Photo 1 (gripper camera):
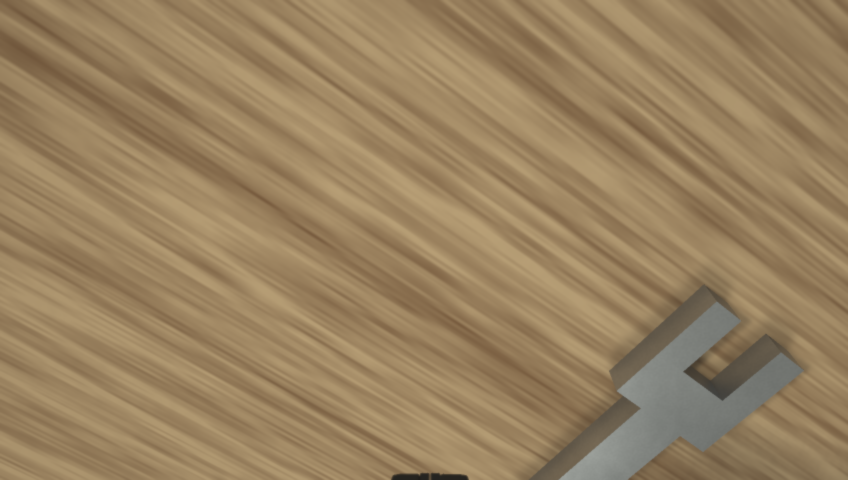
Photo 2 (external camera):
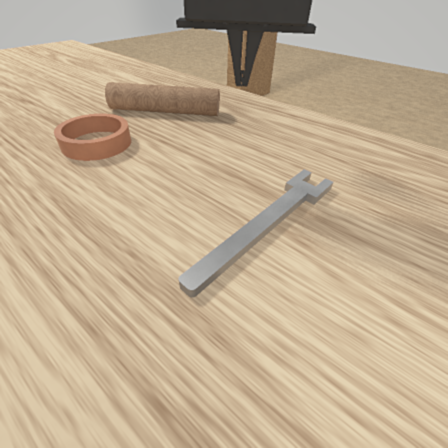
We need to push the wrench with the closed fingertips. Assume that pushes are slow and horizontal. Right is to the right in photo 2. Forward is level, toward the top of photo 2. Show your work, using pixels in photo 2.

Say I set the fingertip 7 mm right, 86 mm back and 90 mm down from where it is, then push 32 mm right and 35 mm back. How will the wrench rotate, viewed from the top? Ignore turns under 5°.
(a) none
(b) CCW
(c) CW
Center of mass: [270, 217]
Path: [246, 205] to [281, 229]
Looking along the push, its line passes 5 mm right of the center of mass.
Pushing on the right turns it counterclockwise.
Answer: b
